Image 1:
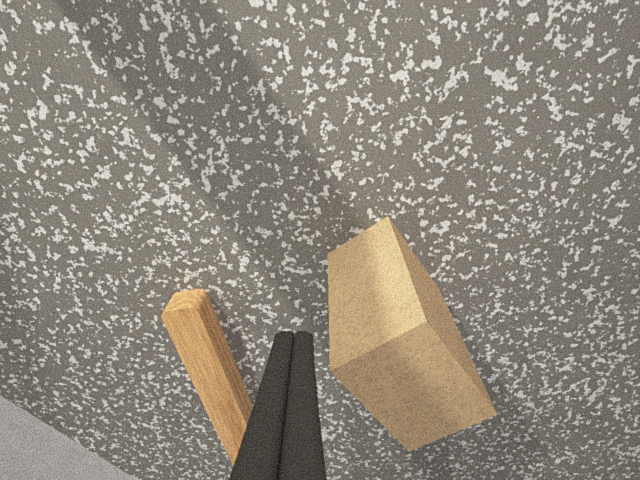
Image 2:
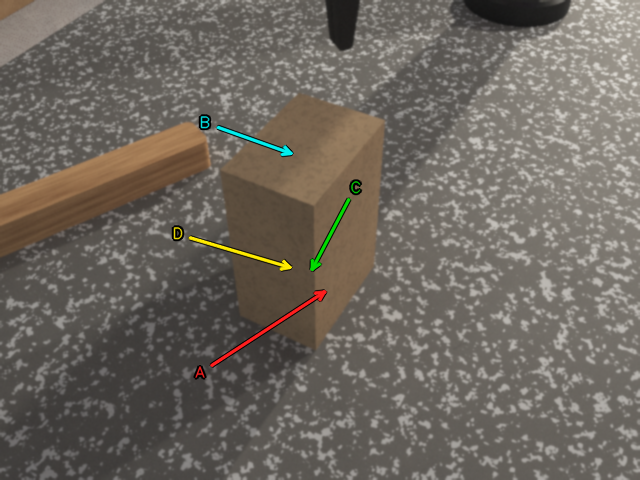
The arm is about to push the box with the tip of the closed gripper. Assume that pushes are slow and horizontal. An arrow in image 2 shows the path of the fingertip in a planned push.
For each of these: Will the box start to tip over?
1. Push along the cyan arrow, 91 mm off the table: Yes.
